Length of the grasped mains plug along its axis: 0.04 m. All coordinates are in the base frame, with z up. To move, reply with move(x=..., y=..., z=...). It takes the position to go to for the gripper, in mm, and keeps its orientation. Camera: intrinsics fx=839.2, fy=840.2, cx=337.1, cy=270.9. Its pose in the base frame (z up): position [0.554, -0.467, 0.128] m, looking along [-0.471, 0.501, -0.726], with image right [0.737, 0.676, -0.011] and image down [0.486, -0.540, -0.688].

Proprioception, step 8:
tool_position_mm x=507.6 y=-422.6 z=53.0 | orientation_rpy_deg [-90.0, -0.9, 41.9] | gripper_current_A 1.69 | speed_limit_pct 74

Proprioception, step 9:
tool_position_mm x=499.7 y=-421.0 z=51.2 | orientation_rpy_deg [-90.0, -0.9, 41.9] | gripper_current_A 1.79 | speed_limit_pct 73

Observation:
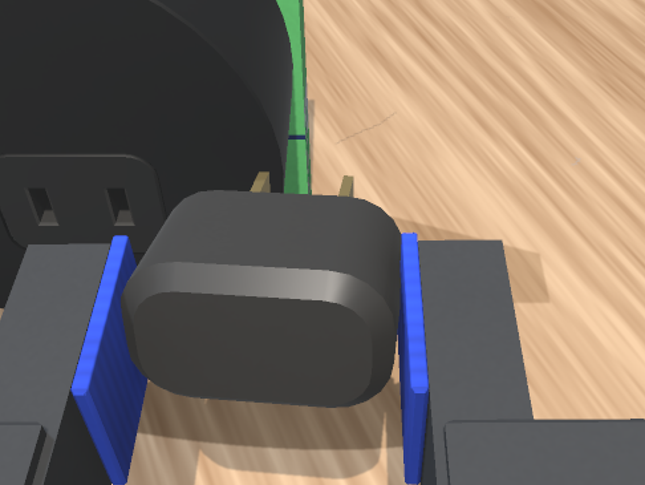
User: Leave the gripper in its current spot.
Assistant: move(x=499.7, y=-421.0, z=51.2)

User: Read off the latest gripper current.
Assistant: 1.79 A

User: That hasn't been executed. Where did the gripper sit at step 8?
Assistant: x=507.6 y=-422.6 z=53.0
